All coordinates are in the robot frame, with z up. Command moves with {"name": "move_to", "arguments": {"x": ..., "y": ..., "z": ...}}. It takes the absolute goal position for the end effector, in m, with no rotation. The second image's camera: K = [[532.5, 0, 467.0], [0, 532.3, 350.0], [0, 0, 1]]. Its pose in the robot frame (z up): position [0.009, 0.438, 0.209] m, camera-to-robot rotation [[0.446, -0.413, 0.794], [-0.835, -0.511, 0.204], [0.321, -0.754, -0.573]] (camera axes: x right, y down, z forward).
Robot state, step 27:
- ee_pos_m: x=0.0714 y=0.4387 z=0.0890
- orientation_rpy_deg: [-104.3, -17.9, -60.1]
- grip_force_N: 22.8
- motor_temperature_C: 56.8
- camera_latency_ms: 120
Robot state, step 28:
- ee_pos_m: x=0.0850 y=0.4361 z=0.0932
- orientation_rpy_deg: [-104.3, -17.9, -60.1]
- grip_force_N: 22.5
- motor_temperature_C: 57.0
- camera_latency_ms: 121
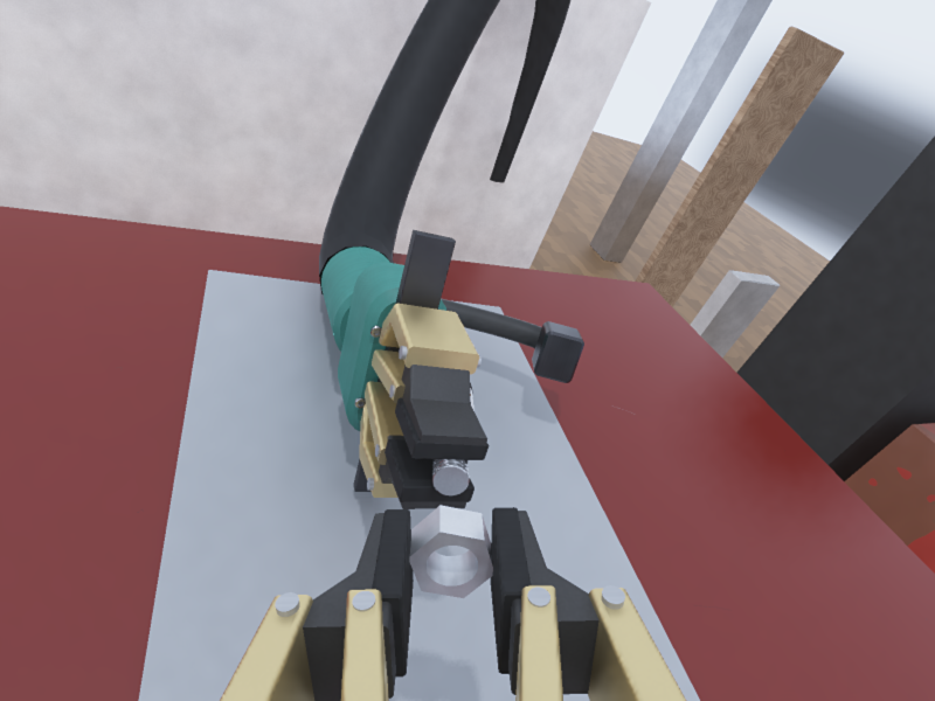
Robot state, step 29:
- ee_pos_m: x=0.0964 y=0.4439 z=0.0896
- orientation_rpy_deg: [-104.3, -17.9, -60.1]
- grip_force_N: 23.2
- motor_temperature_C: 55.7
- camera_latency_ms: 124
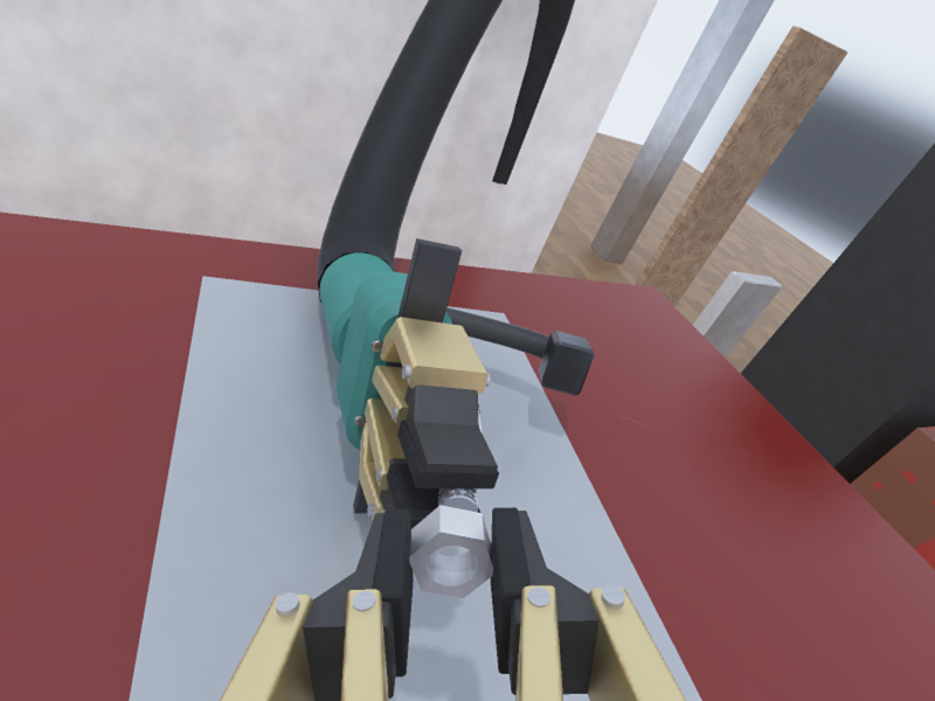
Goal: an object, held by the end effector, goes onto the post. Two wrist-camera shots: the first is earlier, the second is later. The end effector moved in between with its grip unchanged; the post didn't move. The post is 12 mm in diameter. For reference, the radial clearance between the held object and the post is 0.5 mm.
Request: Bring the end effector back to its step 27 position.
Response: {"name": "move_to", "arguments": {"x": 0.0714, "y": 0.4387, "z": 0.0890}}
